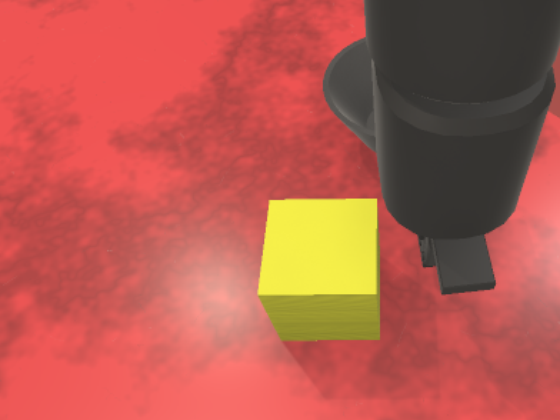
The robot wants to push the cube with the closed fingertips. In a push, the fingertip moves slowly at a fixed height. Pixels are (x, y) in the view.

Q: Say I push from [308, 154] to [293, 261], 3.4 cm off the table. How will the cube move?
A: It slides, and turns counterclockwise by about 35° (seen from above).

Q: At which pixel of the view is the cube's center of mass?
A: [327, 272]

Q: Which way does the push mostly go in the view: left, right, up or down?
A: down
